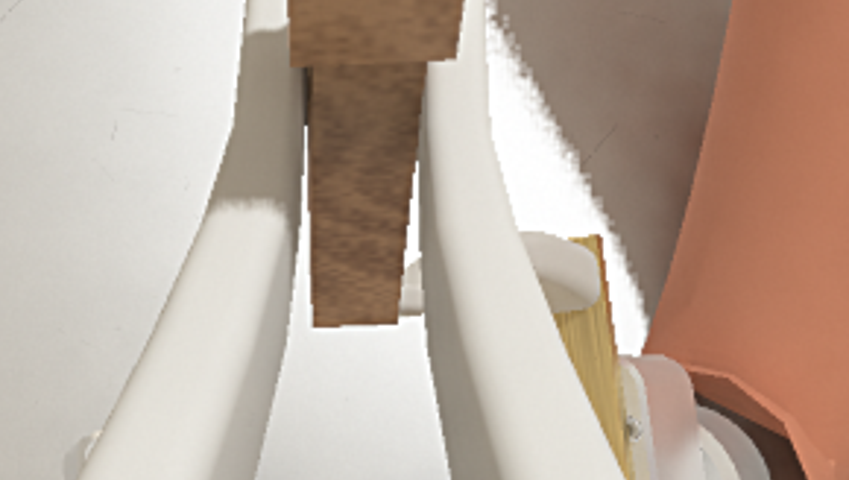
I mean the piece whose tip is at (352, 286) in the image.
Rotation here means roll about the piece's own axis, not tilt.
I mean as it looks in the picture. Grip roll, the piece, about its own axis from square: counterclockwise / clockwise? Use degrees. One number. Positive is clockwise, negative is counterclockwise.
-5
